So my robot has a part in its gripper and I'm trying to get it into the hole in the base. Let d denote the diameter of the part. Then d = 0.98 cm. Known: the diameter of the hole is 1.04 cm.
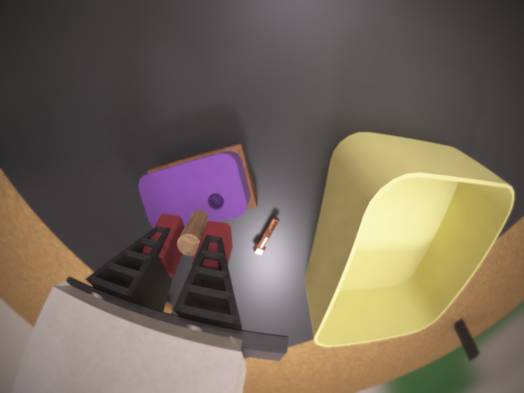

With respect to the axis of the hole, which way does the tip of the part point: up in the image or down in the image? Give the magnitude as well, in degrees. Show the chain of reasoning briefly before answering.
Tip at [199, 219]
30 mm back along its center line: [190, 242]
If it were straight, that would be at [178, 242]
The difference has a component of 0.5 px up in the image
At about 2.21 px/mm, that's 0.5 / 2.21 = 0.2 mm
Its back end leans asin(0.2 / 30) = 0° that way
Final answer: 0°

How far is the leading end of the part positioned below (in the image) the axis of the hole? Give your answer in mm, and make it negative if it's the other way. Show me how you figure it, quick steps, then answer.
Tip at [199, 219], hole at [215, 201]
Gap along the axis ≈ 29.8 mm
Pushed straight in, it lands at [213, 203]
Its miss has a component of 2.4 px down in the image
Scale that way ≈ 1.51 px/mm
Offset = 2.4 / 1.51 = 1.6 mm
Final answer: 1.6

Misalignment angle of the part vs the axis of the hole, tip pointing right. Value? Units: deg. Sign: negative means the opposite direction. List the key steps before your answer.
Tip at [199, 219]
30 mm back along its center line: [190, 242]
If it were straight, that would be at [178, 242]
The difference has a component of 11.3 px right
At about 2.23 px/mm, that's 11.3 / 2.23 = 5.1 mm
Its back end leans asin(5.1 / 30) = 10° that way, so its tip points left
Final answer: -10

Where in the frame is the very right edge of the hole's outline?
[223, 201]

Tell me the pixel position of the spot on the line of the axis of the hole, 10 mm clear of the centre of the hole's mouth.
[211, 205]

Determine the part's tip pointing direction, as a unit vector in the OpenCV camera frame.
[-0.11, -0.23, 0.97]

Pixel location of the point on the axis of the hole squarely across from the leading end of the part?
[201, 216]
